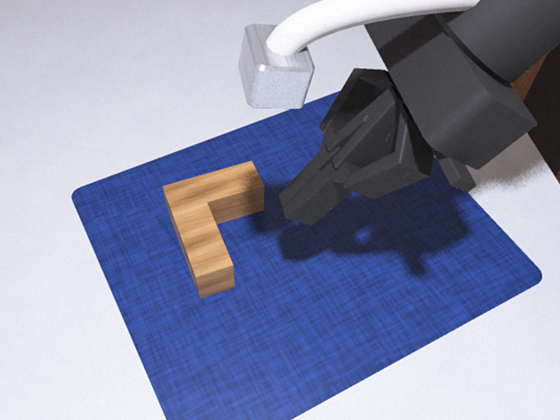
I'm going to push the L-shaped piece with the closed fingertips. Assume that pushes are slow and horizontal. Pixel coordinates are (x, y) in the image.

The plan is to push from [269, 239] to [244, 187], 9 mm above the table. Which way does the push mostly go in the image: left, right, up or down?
up

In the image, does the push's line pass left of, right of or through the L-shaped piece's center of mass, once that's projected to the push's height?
Right of it

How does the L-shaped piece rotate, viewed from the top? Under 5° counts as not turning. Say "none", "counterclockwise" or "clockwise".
counterclockwise
